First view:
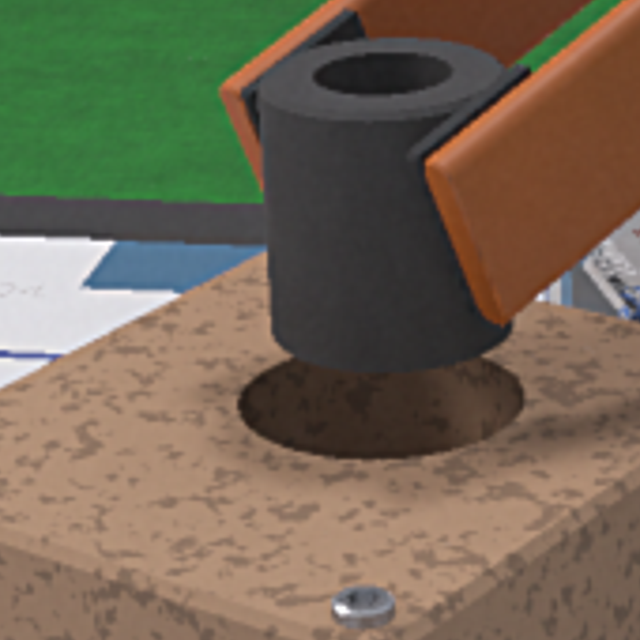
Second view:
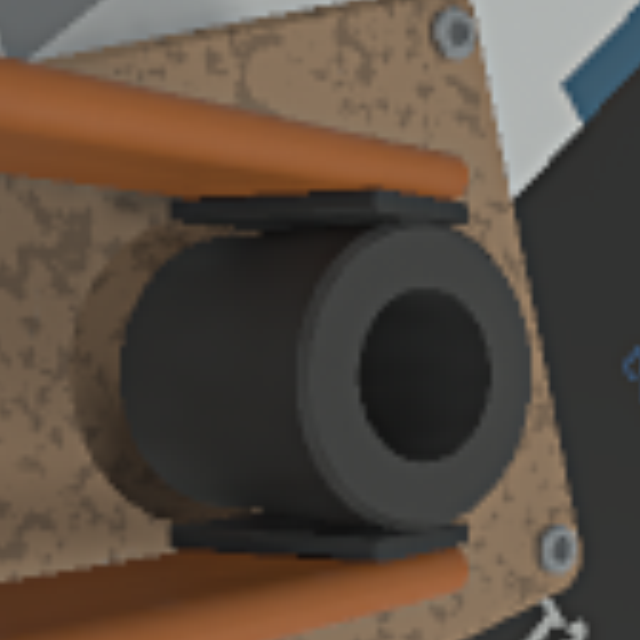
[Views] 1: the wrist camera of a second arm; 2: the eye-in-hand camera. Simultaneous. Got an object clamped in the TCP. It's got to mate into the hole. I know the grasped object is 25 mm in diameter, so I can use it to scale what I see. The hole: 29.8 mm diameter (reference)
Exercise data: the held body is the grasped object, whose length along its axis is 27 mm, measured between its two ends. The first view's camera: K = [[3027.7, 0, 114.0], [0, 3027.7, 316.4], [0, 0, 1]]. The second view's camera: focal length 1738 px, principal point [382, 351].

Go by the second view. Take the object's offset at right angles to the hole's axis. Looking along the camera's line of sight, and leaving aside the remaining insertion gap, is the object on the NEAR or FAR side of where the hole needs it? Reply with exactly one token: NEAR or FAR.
NEAR
